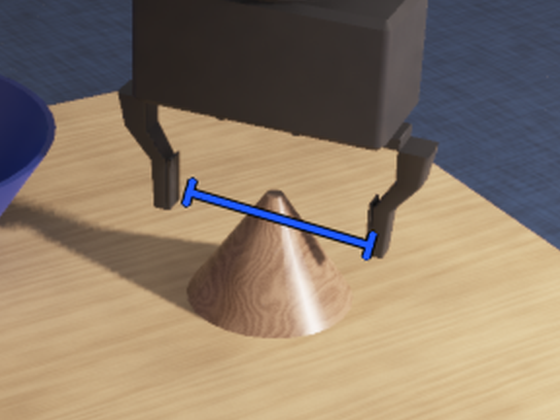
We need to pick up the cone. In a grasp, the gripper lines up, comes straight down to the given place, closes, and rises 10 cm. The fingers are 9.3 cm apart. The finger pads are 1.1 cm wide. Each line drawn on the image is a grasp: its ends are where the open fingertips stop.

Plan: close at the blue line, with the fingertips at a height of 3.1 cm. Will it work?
No.
